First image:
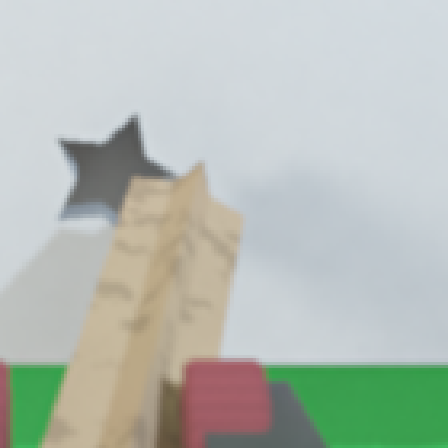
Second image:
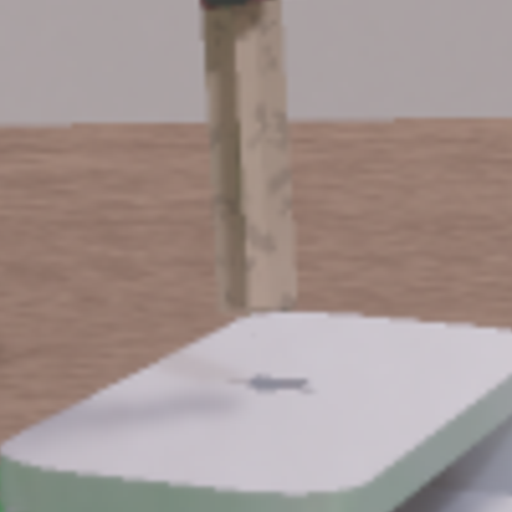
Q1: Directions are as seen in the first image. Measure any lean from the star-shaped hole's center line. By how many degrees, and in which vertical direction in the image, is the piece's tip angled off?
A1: 9° up

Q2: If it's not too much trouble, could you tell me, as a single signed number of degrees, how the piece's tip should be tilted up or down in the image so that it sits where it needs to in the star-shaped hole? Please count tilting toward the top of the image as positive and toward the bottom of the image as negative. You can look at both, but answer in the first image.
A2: -9°

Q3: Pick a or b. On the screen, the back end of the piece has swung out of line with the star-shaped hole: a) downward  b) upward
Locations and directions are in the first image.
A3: a

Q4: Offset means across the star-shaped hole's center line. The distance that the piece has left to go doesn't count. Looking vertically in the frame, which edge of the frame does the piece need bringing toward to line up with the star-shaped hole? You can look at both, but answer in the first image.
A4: The top edge

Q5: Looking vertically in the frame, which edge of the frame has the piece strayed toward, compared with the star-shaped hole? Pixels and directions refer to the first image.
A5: The bottom edge

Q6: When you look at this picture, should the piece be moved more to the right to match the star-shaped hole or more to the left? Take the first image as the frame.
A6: left

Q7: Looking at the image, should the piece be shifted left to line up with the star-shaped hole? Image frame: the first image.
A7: Yes

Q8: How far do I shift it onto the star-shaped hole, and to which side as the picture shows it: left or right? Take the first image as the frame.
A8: 6 mm to the left

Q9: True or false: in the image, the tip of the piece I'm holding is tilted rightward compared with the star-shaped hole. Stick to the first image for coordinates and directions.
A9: True

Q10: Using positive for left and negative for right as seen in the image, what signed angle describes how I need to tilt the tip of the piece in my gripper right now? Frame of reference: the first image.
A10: 8°
